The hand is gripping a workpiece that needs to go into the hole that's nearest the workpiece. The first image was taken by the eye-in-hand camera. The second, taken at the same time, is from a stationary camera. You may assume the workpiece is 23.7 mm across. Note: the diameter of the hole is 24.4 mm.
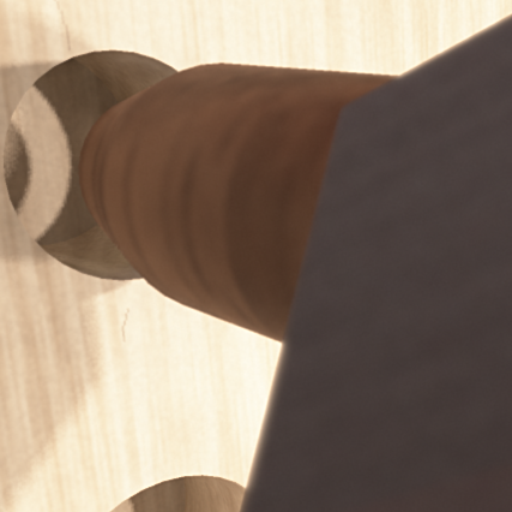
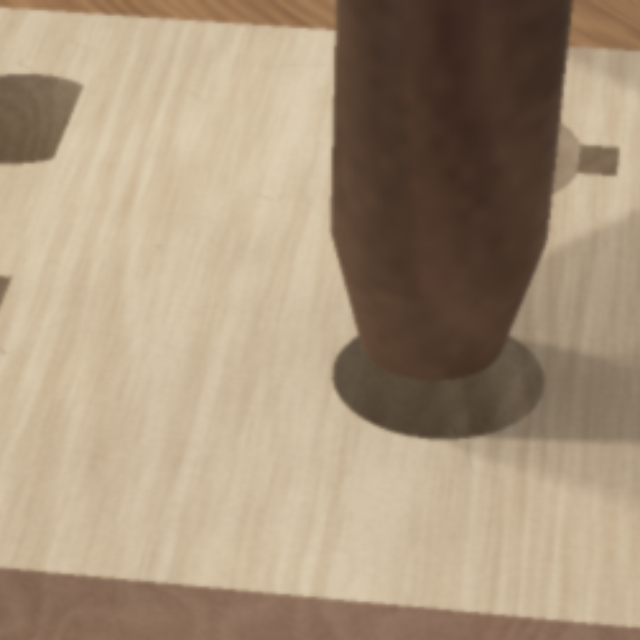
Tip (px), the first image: (158, 175)
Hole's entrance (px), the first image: (127, 168)
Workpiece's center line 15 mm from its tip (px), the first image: (235, 192)
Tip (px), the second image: (431, 338)
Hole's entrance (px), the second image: (438, 376)
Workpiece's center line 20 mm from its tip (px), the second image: (442, 180)
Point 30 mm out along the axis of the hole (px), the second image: (454, 138)
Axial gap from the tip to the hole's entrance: 5 mm
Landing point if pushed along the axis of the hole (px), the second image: (429, 374)
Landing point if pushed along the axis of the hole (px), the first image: (137, 170)

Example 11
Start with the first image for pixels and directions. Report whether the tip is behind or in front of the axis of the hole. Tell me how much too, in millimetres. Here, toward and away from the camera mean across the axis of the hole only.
Behind, 1 mm

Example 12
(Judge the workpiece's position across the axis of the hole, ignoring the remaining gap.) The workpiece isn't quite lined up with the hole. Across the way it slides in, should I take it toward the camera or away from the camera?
toward

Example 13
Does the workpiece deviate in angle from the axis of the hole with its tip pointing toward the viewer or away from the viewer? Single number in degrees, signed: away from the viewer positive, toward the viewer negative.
0
